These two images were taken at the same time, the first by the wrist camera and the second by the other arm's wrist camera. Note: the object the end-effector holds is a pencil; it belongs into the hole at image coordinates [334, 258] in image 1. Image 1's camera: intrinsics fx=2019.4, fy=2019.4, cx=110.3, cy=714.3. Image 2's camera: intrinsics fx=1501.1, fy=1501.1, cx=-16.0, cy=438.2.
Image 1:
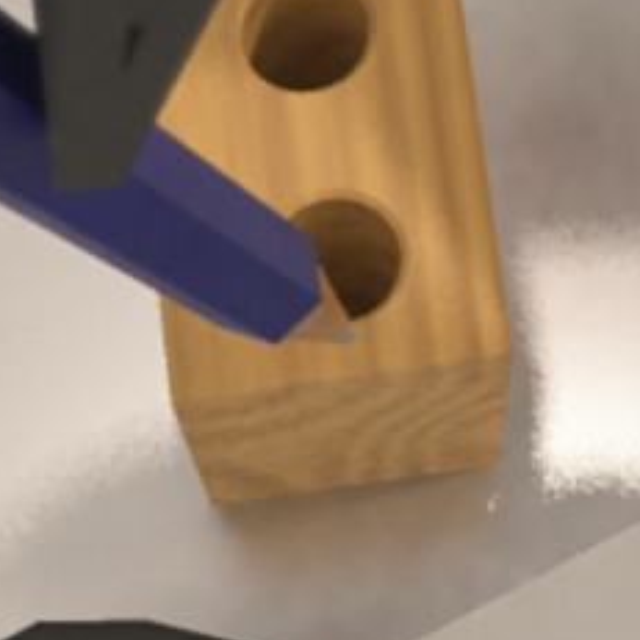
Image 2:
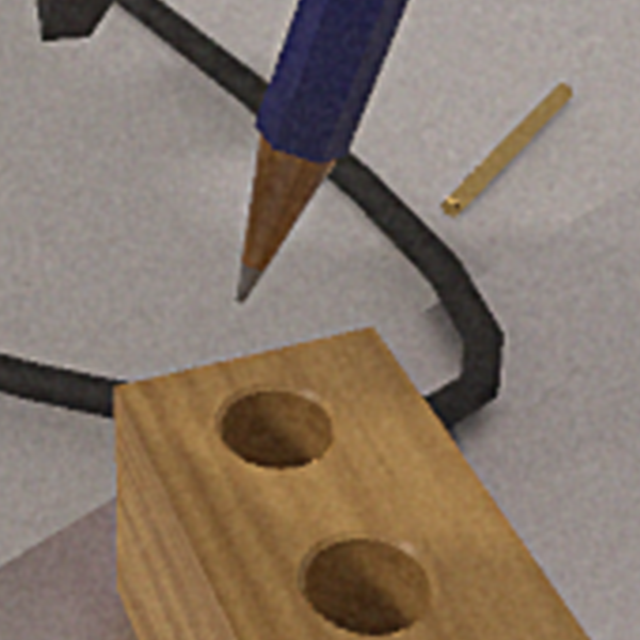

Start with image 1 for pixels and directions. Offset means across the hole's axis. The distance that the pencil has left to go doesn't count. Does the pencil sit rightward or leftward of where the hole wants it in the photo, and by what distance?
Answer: Rightward, 1 mm
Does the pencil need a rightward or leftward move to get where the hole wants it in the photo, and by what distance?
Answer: Leftward, 1 mm
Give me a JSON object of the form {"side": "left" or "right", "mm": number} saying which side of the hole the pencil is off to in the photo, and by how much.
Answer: {"side": "right", "mm": 1}
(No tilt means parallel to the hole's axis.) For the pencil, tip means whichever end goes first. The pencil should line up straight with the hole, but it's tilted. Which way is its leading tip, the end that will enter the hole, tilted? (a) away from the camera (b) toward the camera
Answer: a
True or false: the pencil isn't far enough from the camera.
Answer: True
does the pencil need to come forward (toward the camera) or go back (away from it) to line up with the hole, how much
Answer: back, 12 mm
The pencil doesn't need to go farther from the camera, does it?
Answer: Yes, it does.
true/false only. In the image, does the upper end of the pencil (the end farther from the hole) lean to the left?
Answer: true
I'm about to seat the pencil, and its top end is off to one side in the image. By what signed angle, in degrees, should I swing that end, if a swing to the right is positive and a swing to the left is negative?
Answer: 18°
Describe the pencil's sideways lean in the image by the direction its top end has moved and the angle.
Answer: Left, 18°
